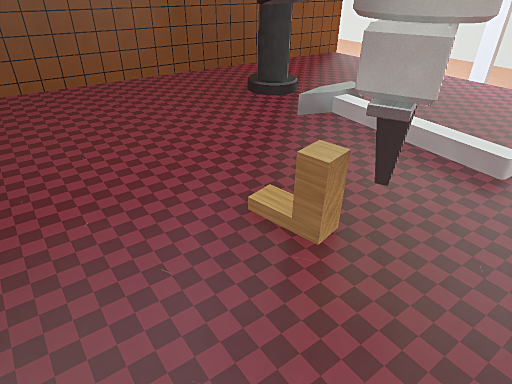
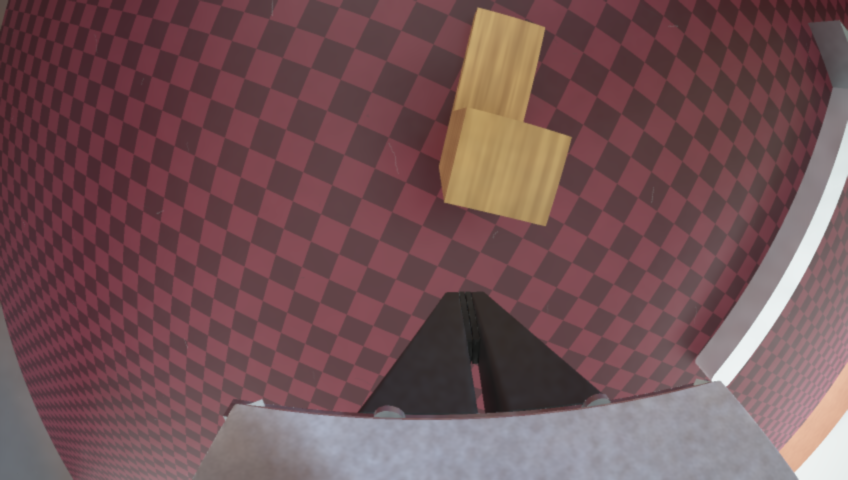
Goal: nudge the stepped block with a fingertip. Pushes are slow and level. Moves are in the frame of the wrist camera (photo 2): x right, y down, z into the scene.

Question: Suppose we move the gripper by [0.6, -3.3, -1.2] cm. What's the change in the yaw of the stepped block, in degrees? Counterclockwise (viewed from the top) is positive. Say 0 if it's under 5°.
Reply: 0
